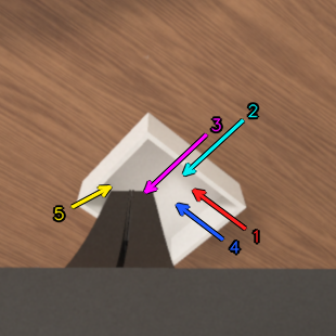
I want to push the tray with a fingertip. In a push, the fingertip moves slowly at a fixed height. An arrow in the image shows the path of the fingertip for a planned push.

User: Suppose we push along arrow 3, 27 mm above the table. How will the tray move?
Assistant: It slides, and turns counterclockwise by about 25° (seen from above).
